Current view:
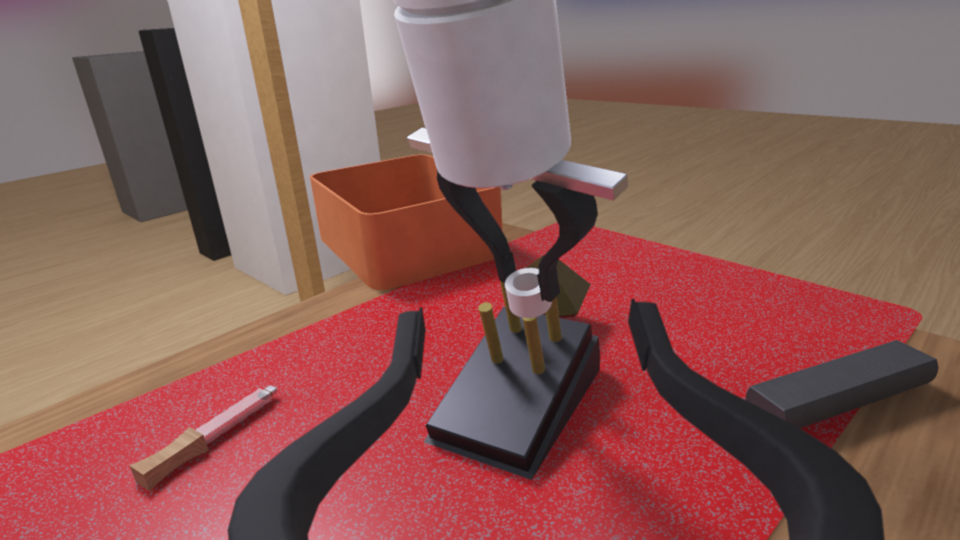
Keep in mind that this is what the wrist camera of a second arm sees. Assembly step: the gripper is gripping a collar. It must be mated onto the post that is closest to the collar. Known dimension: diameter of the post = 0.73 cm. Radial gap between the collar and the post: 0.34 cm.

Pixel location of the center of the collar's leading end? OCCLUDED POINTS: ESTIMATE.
[530, 303]

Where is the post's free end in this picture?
[529, 316]

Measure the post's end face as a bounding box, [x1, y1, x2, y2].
[522, 311, 536, 321]

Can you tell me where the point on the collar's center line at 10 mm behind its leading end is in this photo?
[527, 288]

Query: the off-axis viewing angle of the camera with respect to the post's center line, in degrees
48 degrees

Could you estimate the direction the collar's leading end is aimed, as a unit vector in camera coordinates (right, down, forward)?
[0.18, 0.78, 0.60]

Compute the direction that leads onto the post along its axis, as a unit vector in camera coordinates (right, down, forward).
[0.18, 0.78, 0.60]

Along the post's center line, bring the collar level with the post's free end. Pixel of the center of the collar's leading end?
[532, 318]

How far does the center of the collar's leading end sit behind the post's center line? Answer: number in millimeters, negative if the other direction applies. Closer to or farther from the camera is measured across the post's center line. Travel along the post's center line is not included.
-2

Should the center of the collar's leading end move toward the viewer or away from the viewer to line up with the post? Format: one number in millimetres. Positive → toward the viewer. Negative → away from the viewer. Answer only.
-2

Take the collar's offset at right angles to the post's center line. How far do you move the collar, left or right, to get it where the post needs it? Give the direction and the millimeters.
2 mm left

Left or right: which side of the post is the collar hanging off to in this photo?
right

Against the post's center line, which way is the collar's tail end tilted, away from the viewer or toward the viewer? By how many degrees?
0 degrees

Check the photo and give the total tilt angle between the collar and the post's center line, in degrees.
0 degrees
